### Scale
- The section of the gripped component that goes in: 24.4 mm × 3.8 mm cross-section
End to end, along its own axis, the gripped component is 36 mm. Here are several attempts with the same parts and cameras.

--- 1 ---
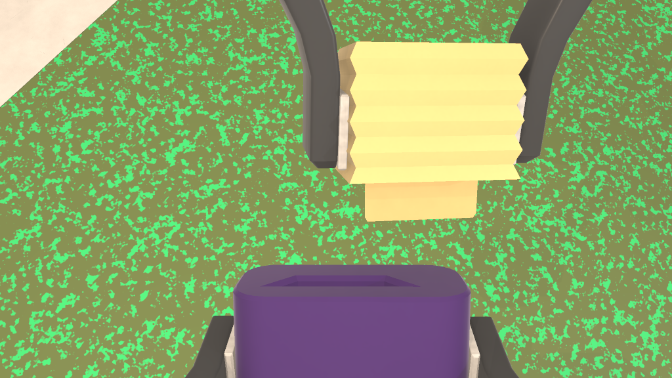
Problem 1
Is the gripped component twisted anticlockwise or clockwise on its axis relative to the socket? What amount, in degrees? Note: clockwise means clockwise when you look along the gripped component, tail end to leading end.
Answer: anticlockwise, 10°
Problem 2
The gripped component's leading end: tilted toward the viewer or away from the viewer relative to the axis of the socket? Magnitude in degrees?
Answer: away, 2°
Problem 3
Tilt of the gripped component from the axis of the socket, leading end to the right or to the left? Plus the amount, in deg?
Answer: left, 1°
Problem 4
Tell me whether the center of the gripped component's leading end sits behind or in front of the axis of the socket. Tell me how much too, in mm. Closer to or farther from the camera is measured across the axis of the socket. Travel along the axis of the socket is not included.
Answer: behind, 8.5 mm
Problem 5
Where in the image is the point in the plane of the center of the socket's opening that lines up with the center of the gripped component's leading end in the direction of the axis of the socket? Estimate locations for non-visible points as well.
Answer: (417, 269)

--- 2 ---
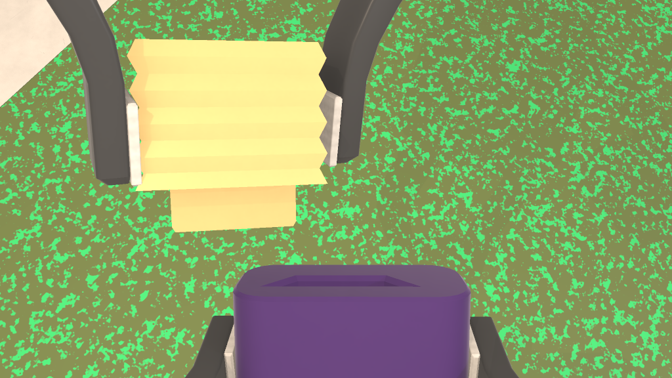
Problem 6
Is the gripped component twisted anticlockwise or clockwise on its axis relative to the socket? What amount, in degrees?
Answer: anticlockwise, 13°
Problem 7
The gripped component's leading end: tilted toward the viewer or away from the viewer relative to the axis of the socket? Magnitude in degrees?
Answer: 0°
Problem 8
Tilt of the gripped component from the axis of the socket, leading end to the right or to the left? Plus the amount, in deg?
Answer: 0°
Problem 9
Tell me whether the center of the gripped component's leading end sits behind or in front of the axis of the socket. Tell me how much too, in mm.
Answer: behind, 2.7 mm
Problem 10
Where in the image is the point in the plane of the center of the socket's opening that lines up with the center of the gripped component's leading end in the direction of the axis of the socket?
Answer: (237, 280)

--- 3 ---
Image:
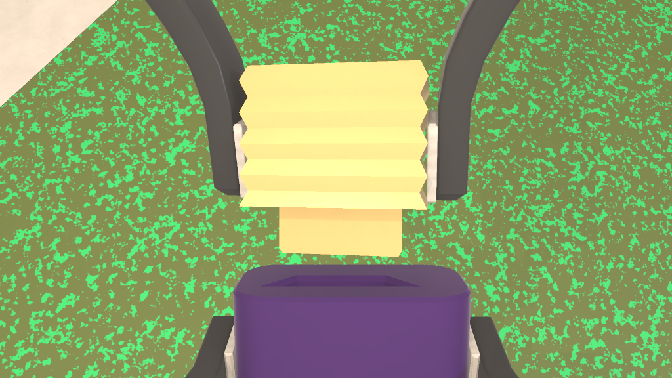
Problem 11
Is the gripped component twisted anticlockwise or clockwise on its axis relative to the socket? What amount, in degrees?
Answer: clockwise, 9°
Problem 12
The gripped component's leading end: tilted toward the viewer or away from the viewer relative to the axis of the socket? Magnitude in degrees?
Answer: toward, 6°
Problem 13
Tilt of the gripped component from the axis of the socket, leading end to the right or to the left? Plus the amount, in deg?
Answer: left, 1°
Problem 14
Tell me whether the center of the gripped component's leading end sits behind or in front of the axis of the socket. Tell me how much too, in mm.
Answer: in front, 2.3 mm
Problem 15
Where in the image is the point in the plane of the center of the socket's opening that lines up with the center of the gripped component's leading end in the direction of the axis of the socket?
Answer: (340, 284)
